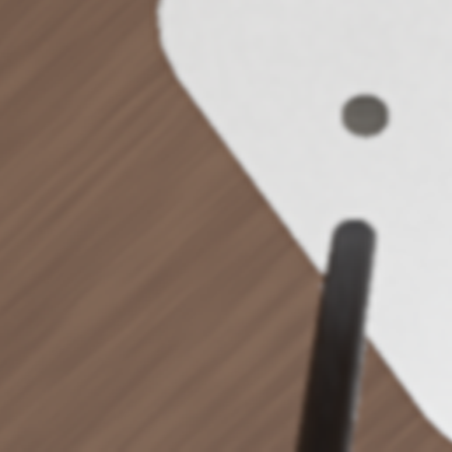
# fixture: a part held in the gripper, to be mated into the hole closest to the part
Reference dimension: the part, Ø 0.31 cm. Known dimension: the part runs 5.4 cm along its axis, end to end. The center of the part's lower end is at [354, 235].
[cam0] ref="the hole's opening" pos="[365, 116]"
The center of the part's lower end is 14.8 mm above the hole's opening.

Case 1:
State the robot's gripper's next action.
It's lined up and straight, so guide it straight in.
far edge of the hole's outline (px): [361, 139]
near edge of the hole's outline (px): [368, 92]
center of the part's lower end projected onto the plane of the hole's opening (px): [372, 117]
